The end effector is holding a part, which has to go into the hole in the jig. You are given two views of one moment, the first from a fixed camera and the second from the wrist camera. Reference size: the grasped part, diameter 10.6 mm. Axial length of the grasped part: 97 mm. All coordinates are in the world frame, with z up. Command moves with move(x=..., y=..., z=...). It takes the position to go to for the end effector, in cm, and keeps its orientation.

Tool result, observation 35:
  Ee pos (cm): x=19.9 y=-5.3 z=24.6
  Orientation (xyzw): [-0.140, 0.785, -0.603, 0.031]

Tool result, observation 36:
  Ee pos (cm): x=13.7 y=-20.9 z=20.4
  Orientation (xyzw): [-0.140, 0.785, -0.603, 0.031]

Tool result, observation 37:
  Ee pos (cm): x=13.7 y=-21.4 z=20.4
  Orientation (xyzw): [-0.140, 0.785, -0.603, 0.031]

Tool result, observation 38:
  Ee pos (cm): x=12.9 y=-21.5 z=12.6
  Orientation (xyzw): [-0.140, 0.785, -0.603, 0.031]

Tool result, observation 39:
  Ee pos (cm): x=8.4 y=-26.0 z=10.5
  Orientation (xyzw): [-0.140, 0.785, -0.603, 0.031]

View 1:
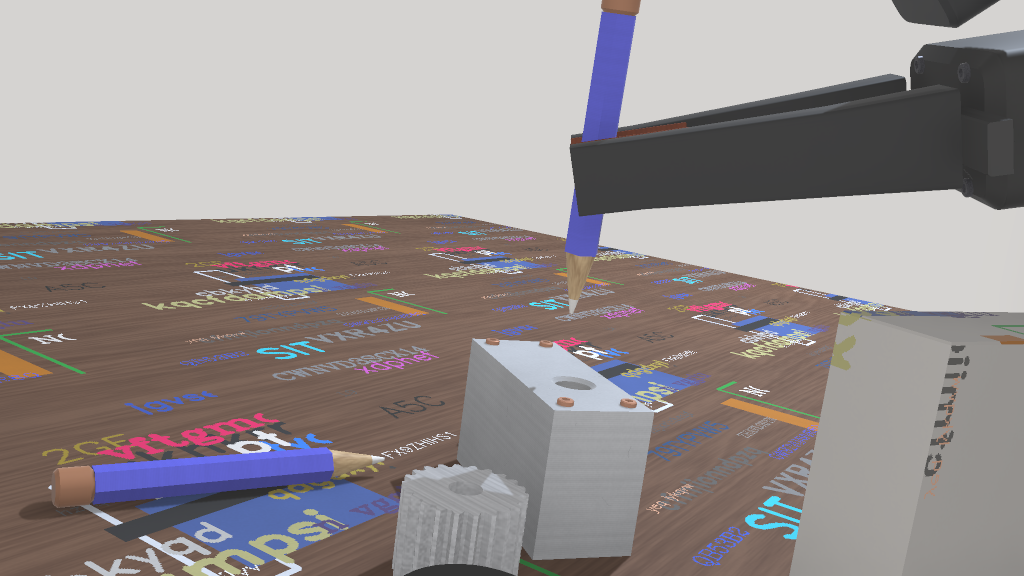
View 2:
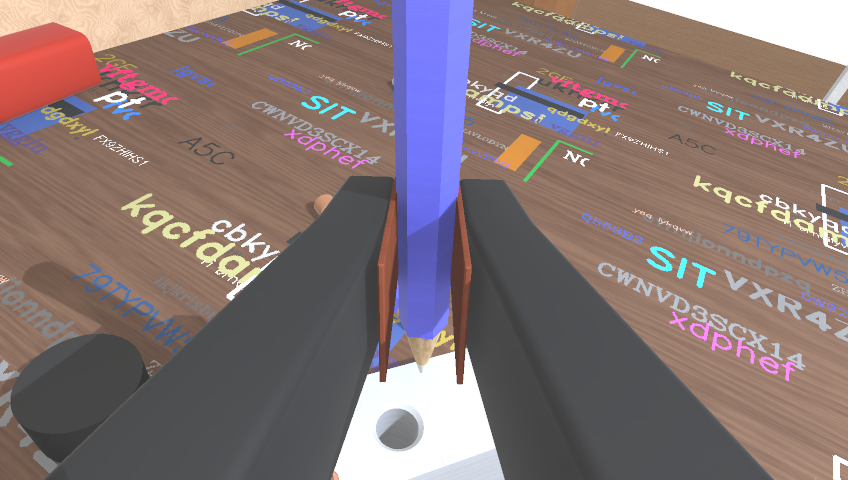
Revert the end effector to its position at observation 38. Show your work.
Now at x=8.4 y=-26.0 z=10.5
Move by x=4.5 y=4.5 z=2.1
x: 8.4 + 4.5 = 12.9
y: -26.0 + 4.5 = -21.5
z: 10.5 + 2.1 = 12.6
Final answer: move(x=12.9, y=-21.5, z=12.6)
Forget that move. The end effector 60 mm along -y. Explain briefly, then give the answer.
Now at x=8.4 y=-26.0 z=10.5
Move by x=0.0 y=-6.0 z=0.0
x: 8.4 + 0.0 = 8.4
y: -26.0 - 6.0 = -32.0
z: 10.5 + 0.0 = 10.5
Final answer: move(x=8.4, y=-32.0, z=10.5)
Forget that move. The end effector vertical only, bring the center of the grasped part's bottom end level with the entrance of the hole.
move(x=8.4, y=-26.0, z=8.5)
